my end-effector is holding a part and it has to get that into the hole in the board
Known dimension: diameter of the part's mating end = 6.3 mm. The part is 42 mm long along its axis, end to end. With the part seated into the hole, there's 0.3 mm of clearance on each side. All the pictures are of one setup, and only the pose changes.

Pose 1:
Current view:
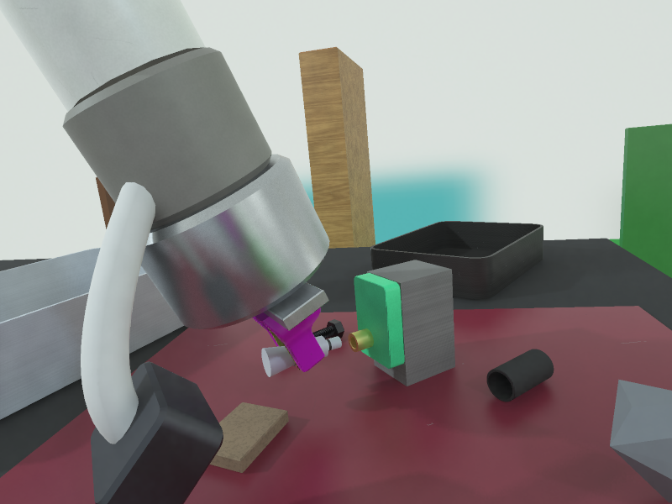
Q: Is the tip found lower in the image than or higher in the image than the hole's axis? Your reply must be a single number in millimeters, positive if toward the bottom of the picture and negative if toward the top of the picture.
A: -2.9
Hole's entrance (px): (353, 342)

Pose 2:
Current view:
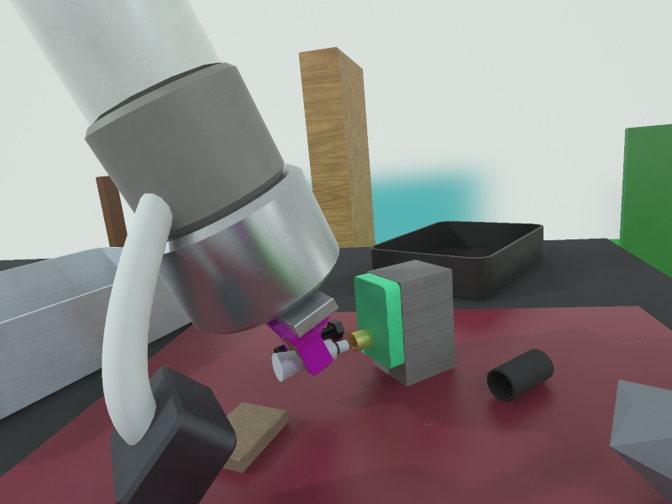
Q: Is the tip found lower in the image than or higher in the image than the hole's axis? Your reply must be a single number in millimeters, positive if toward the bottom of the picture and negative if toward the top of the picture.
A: 0.0
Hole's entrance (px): (353, 342)

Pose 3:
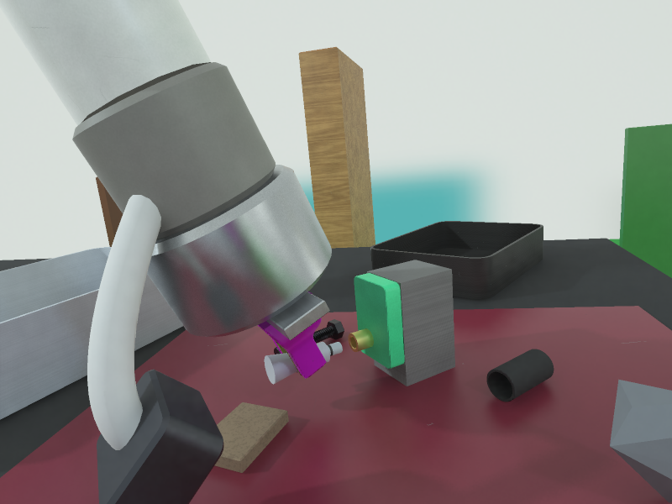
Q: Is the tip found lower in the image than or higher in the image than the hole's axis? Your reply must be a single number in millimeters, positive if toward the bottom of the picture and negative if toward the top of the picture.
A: 0.0
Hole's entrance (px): (353, 342)

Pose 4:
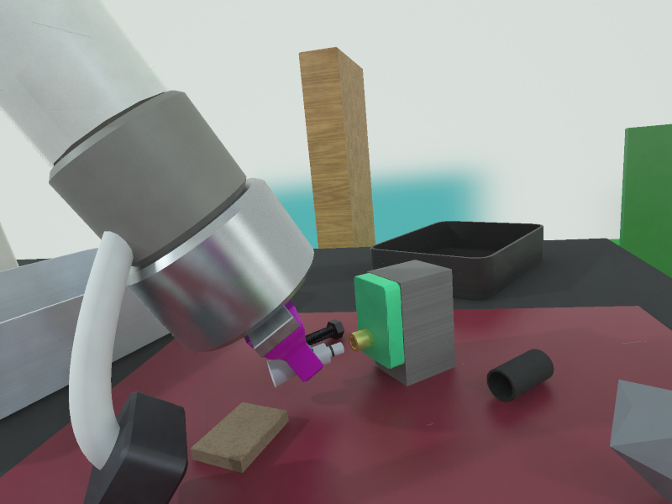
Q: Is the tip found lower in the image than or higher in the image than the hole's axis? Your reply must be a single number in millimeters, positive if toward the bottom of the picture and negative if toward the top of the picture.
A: 0.5
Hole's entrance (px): (353, 342)

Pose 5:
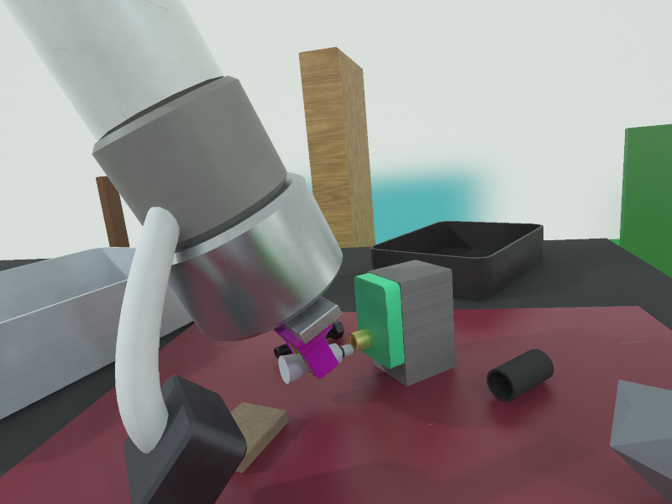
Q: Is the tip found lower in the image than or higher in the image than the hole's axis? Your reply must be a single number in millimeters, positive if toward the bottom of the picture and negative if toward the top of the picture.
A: 3.0
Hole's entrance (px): (353, 342)
